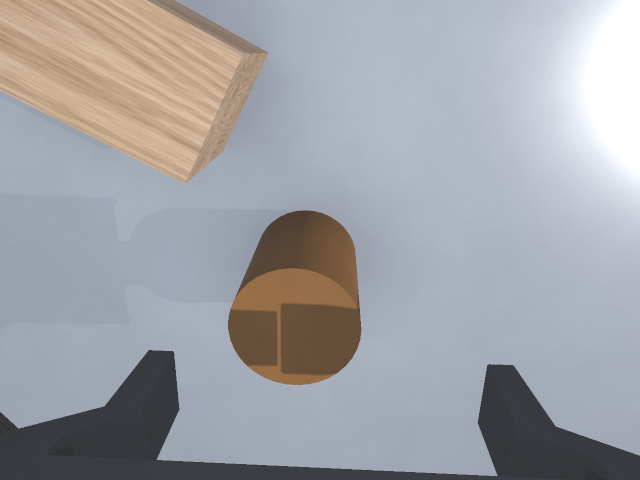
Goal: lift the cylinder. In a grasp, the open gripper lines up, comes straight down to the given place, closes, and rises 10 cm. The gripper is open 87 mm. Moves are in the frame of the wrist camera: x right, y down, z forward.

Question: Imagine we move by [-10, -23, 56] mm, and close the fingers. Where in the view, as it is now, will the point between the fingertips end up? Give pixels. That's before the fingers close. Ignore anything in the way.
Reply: [299, 287]

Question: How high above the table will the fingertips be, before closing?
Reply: 32 mm

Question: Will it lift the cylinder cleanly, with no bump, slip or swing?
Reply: Yes

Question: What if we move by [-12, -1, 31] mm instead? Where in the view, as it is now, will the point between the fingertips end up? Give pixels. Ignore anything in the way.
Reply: [292, 359]

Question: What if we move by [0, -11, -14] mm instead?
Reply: [329, 361]

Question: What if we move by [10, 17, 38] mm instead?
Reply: [354, 403]

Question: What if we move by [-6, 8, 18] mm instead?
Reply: [307, 395]

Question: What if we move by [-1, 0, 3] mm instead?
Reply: [324, 385]
